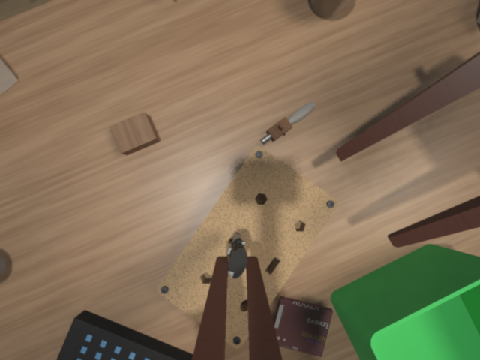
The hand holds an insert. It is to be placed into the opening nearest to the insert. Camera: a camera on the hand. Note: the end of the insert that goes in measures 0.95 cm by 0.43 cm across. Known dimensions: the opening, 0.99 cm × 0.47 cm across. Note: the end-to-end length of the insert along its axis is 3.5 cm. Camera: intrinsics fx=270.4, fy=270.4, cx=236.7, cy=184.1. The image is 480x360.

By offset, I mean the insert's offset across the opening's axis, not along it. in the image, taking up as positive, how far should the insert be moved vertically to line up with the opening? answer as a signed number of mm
-2.2 mm
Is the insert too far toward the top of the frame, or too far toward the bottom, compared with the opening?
Too far toward the top
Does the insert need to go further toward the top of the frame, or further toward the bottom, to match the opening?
Further toward the bottom
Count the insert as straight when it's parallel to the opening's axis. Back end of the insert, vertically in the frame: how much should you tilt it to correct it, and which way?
10.7°, up
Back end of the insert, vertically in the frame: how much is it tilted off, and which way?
10.7°, down
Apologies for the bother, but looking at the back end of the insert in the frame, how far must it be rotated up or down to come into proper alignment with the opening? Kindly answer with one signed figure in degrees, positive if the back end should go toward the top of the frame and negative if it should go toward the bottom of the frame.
+10.7°
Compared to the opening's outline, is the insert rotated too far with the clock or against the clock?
against
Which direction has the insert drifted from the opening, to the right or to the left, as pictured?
It has drifted to the right.
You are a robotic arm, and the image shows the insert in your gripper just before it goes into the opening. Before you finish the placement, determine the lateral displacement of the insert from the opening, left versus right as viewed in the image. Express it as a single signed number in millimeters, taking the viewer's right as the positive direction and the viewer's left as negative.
+1.3 mm
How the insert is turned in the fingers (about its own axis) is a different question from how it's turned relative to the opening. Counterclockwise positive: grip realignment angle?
+16.3°
